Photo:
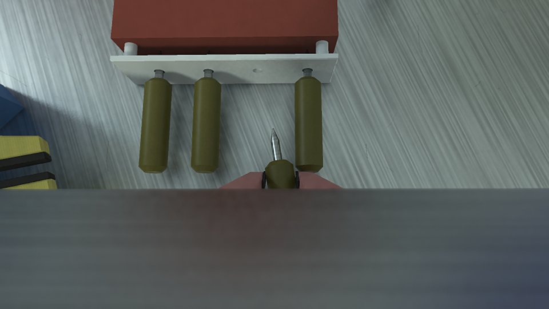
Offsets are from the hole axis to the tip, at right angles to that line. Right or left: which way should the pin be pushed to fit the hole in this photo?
It should be pushed to the left.
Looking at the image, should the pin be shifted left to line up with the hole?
Yes
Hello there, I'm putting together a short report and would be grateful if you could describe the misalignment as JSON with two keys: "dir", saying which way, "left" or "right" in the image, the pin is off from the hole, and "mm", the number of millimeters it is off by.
{"dir": "right", "mm": 6.3}
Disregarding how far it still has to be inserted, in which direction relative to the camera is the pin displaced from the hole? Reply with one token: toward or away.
toward
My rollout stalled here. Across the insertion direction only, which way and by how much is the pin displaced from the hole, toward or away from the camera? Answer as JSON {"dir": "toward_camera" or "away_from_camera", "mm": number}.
{"dir": "toward_camera", "mm": 3.9}
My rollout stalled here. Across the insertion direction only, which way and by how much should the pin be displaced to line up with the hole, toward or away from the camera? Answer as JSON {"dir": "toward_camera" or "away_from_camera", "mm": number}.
{"dir": "away_from_camera", "mm": 3.9}
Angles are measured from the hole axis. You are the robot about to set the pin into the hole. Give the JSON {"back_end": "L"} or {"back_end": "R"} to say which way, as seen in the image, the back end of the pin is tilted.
{"back_end": "R"}
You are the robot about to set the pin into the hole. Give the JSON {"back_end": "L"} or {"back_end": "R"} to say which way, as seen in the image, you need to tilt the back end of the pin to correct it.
{"back_end": "L"}
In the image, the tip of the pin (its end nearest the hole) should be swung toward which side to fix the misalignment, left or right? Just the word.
right
